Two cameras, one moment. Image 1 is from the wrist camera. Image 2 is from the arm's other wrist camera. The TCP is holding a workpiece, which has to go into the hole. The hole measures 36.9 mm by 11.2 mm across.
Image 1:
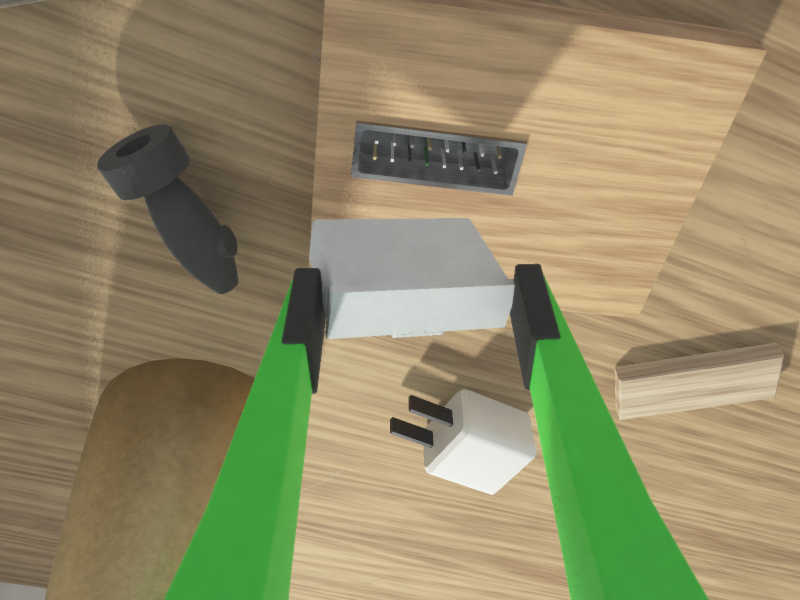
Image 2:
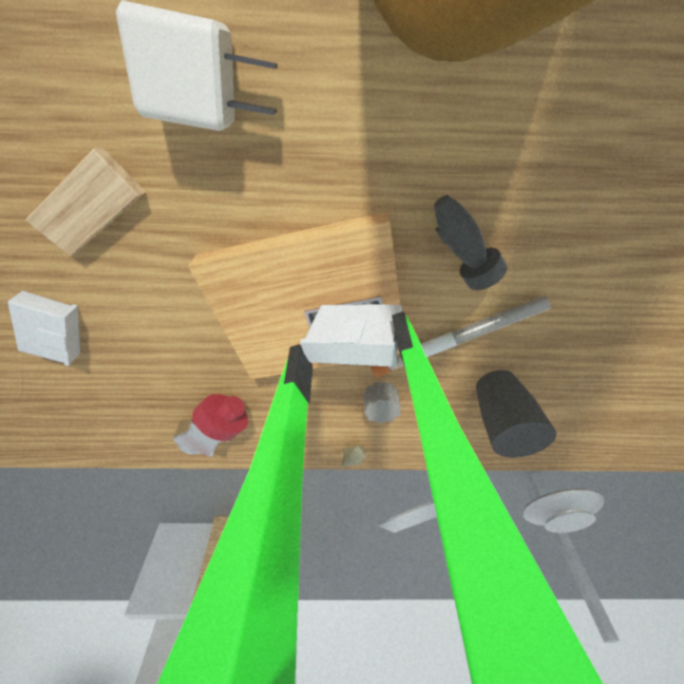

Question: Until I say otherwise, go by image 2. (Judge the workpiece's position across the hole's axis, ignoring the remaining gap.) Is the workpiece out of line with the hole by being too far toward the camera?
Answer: Yes
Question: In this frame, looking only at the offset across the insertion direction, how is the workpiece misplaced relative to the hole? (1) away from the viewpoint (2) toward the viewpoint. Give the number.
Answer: 2
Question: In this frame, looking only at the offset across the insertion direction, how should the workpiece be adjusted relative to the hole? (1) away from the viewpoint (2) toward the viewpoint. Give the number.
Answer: 1
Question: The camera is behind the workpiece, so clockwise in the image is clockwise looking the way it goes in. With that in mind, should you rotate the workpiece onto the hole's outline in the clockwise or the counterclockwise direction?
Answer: Rotate it in the counterclockwise direction.
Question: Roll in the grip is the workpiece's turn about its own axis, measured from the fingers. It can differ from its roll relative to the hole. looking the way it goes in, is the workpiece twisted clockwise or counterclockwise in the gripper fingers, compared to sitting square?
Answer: clockwise
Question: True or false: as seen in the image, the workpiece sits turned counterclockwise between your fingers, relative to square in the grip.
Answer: False
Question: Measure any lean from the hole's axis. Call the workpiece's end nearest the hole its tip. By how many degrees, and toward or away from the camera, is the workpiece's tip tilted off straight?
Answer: 3 degrees, toward the camera.
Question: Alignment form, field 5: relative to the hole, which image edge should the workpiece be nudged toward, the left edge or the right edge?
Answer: Left edge
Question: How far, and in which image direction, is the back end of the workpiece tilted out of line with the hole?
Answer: 15° to the left
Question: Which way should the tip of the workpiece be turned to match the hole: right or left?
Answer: Left
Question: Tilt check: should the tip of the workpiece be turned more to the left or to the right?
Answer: left
